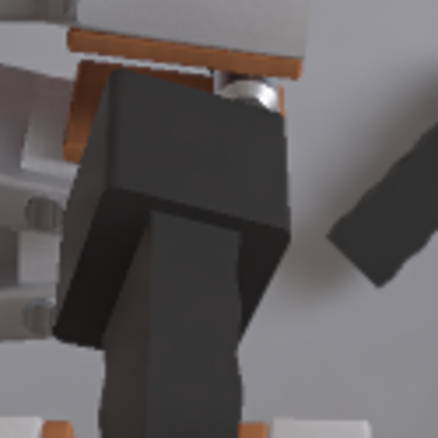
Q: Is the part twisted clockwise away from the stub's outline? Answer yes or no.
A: Yes
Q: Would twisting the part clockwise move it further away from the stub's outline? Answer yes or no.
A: Yes
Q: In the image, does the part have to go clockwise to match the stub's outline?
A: No.
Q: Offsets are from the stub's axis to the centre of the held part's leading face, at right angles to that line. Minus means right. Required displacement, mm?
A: -8.2 mm
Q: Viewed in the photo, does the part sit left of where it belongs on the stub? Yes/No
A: Yes
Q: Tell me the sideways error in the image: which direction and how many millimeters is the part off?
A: Left, 8.2 mm
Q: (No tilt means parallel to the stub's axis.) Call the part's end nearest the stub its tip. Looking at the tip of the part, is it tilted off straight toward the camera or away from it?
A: Toward
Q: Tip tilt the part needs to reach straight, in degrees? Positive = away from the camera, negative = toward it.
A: +13°
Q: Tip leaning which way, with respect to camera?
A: Toward the camera.
